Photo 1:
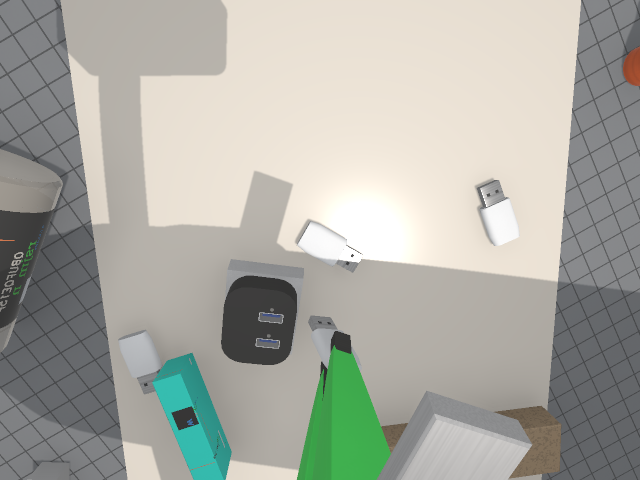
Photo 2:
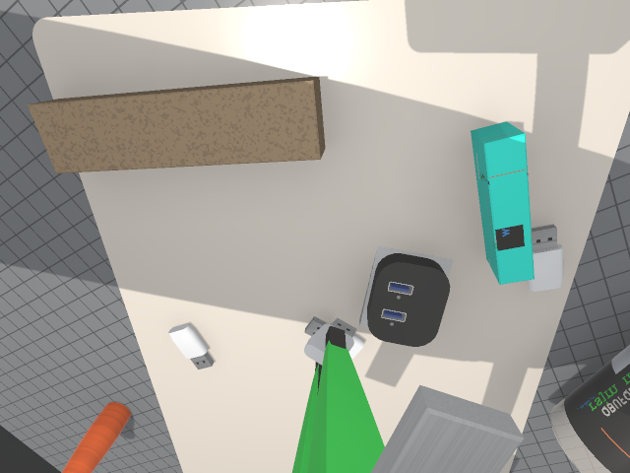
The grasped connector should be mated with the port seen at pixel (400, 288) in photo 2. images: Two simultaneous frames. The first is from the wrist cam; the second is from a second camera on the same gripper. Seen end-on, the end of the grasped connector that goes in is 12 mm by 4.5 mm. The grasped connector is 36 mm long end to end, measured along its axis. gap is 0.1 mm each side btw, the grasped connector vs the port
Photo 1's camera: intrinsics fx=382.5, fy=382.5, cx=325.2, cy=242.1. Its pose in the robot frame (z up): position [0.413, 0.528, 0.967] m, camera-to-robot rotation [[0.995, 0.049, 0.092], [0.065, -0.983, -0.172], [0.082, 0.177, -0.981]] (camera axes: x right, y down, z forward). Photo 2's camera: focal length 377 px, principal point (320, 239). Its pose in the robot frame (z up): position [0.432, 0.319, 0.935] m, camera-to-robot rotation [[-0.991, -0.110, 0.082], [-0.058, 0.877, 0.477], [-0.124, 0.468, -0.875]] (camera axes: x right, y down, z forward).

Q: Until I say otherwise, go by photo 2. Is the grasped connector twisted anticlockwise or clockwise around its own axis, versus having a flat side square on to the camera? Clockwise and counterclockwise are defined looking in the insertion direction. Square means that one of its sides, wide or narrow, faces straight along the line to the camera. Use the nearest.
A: anticlockwise
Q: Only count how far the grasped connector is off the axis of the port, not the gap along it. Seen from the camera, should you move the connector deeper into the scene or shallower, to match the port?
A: Shallower
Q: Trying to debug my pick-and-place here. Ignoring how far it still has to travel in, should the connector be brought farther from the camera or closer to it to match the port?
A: Closer
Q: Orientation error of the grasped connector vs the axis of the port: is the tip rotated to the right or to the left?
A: right
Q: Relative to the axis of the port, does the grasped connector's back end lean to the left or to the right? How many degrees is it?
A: 16 degrees left
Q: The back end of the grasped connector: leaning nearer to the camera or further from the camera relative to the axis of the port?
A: nearer
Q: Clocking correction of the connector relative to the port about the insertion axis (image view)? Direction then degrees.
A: CCW 11 deg
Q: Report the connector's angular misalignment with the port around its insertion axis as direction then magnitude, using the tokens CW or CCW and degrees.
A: CW 11
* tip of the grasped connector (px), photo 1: (319, 319)
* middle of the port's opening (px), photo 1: (267, 343)
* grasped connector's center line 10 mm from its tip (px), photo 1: (325, 331)
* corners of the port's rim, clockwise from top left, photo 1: (257, 338), (279, 340), (278, 348), (256, 345)
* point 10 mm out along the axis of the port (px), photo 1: (266, 354)
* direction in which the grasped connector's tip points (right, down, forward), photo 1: [-0.34, -0.44, 0.83]
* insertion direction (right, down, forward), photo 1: [-0.05, -0.36, 0.93]
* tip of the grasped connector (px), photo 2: (345, 326)
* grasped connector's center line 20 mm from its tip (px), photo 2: (332, 342)
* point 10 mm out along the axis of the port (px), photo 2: (402, 296)
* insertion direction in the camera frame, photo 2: [0.10, -0.30, 0.95]
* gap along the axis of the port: 8.4 mm
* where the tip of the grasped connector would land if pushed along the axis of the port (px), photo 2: (346, 318)
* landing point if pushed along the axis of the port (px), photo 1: (318, 311)
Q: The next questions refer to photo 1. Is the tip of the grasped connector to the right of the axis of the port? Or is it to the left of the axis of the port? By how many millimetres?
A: 26.9 mm right
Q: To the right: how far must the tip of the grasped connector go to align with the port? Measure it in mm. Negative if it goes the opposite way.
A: -26.9
